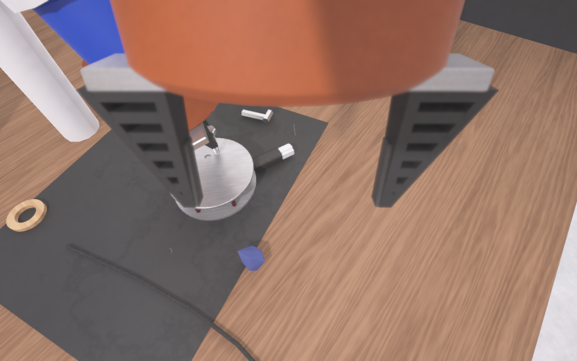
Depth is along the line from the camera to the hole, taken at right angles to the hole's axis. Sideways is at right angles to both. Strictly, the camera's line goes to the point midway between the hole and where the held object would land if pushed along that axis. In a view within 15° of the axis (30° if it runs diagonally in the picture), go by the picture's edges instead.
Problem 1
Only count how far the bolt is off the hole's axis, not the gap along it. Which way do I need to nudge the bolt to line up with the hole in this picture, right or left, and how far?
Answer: Left, 10.1 mm

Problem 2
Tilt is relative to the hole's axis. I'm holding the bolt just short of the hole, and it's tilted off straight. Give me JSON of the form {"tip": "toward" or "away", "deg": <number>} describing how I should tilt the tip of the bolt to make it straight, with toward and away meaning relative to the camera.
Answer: {"tip": "toward", "deg": 5}
